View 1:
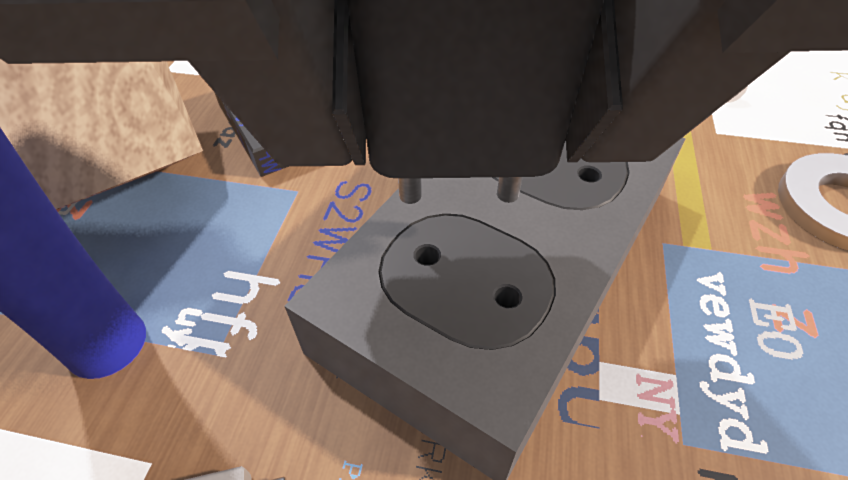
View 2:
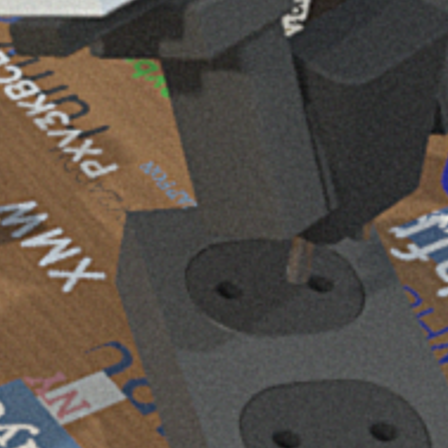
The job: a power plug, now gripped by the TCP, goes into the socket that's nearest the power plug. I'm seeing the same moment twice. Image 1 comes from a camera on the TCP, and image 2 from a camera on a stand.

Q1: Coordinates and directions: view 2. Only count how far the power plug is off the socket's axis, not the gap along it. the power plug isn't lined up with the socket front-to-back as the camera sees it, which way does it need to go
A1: back, away from the camera

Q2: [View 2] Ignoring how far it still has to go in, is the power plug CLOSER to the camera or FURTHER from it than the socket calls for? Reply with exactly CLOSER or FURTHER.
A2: CLOSER

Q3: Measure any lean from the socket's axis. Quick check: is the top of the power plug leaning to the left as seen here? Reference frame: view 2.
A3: Yes.

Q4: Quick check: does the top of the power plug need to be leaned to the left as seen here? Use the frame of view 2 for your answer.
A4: No.

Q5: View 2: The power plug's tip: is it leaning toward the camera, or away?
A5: toward

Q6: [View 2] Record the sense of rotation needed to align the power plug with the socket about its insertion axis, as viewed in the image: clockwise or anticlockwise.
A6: clockwise

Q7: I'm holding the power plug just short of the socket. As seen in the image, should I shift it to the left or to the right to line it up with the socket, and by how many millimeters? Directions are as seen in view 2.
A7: To the left, 8.8 mm
